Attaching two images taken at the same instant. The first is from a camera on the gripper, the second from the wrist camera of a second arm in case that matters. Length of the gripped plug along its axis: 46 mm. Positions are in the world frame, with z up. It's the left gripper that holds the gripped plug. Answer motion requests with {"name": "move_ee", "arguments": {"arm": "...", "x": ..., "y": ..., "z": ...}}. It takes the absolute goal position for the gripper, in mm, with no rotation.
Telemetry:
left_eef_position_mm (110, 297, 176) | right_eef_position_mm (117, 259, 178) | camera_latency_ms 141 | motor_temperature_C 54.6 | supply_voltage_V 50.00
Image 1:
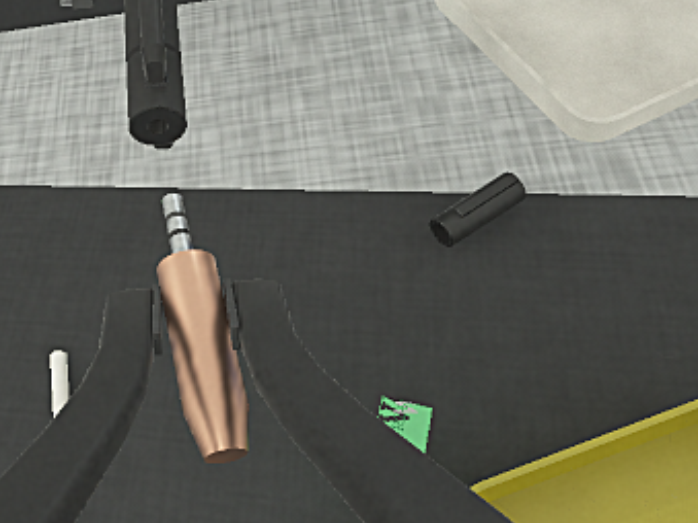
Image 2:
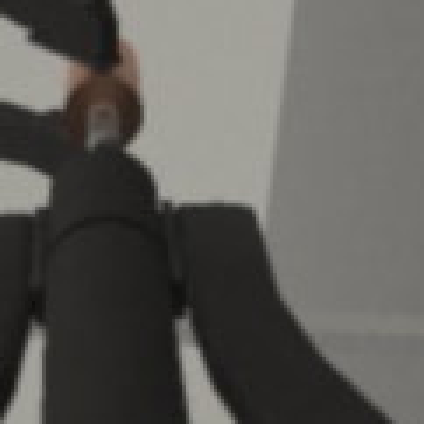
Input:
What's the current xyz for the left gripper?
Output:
(110, 297, 176)
